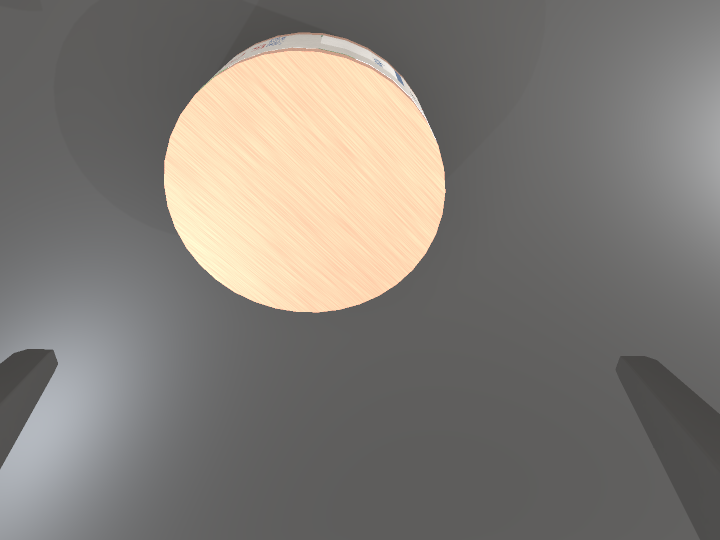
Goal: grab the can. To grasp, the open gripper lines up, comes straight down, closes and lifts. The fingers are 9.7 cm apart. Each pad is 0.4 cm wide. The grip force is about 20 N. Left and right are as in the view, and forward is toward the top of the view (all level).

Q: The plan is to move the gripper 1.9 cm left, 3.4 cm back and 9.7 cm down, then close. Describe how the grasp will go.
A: It slips out as the fingers close.

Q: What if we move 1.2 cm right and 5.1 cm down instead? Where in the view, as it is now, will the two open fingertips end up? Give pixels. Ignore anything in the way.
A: [199, 223] and [580, 230]

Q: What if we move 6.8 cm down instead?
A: [169, 196] and [514, 203]

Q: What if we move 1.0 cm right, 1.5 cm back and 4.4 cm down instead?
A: [192, 290] and [567, 295]
